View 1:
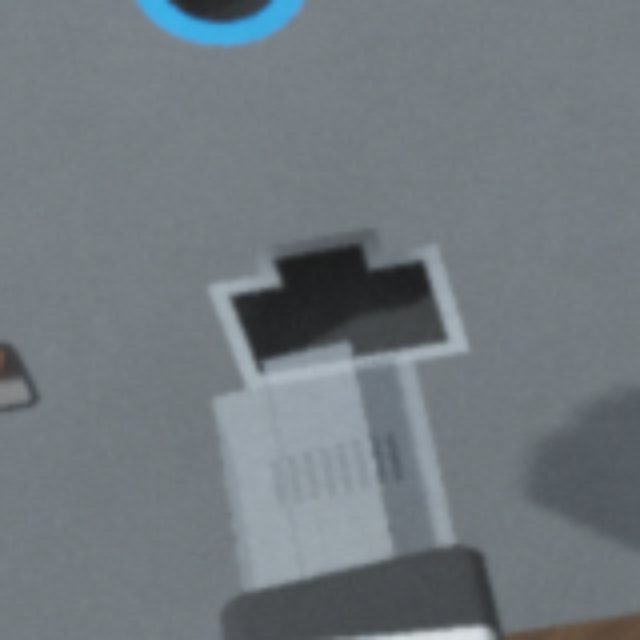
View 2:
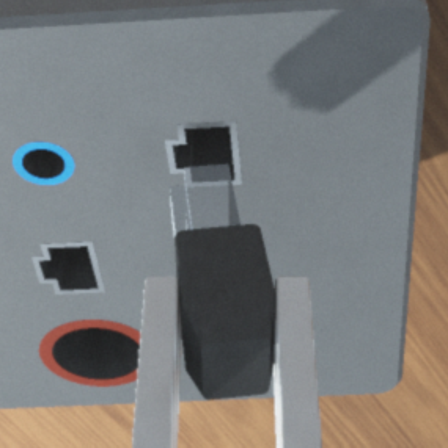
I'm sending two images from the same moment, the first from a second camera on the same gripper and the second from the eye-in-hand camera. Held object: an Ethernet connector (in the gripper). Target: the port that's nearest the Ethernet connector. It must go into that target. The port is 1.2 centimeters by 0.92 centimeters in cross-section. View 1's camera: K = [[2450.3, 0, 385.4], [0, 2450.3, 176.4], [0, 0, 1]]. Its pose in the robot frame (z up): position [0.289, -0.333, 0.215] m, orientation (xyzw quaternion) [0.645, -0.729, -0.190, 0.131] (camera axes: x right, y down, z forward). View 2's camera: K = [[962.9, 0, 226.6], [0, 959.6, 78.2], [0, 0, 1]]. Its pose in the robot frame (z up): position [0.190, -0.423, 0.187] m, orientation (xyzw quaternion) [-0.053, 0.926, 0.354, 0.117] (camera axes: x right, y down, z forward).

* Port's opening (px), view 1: [340, 318]
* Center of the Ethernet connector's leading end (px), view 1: [321, 406]
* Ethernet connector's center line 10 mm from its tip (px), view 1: [348, 547]
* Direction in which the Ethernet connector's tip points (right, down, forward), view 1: [-0.17, -0.71, 0.68]
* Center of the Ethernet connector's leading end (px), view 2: [206, 195]
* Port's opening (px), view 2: [210, 155]
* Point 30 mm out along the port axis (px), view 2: [207, 314]
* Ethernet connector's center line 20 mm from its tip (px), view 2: [222, 288]
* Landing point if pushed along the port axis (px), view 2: [207, 159]
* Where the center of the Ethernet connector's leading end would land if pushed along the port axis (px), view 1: [323, 314]
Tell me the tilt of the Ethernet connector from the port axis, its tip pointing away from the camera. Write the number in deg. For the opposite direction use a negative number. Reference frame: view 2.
+9
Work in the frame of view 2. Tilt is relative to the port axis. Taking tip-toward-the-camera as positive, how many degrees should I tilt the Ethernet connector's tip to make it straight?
9 degrees
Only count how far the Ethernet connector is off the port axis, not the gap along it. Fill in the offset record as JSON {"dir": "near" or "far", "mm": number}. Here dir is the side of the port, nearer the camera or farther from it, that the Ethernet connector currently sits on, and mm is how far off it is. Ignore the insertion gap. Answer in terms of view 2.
{"dir": "far", "mm": 1}
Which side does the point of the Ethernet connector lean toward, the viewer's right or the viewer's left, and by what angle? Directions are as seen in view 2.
The viewer's left, 7°
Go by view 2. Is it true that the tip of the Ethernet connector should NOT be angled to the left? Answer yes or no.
yes
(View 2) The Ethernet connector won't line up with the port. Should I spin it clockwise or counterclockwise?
Spin it 4° counterclockwise.
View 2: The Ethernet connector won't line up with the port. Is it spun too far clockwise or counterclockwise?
It's spun 4° too far clockwise.
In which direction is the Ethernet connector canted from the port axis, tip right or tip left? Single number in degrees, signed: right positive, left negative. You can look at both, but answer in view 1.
-10
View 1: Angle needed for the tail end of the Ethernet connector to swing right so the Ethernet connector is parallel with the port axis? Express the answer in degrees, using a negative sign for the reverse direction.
-10
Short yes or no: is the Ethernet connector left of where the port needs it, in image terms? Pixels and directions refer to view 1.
Yes
